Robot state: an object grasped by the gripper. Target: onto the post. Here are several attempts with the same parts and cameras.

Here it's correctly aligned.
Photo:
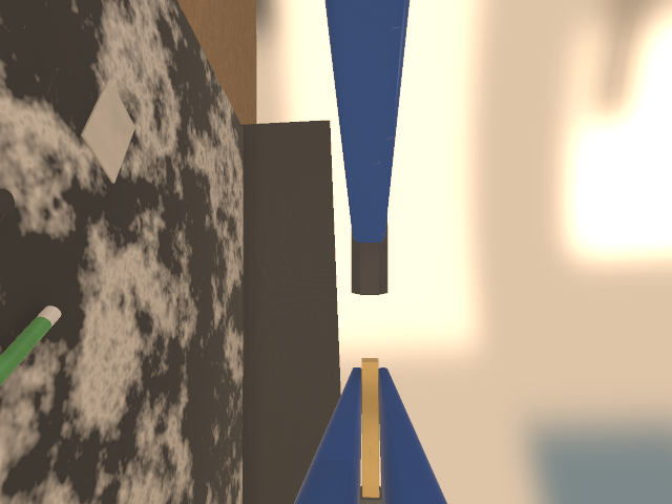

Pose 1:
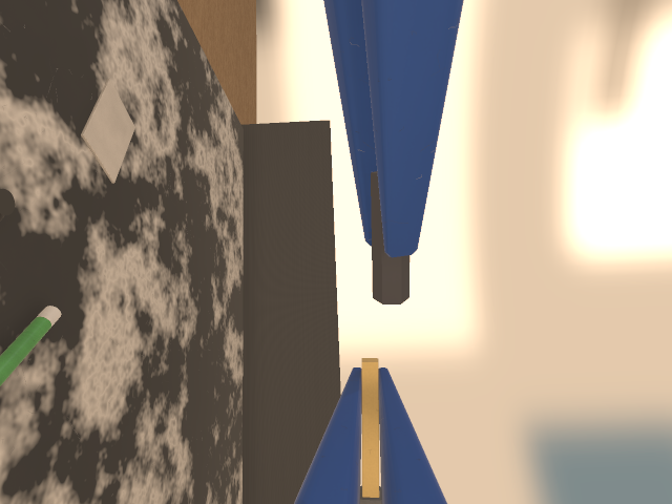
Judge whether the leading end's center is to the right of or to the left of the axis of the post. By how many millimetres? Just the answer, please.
8 mm right
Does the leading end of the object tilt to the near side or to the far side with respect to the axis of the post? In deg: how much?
15 degrees to the far side
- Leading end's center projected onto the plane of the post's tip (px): (391, 360)
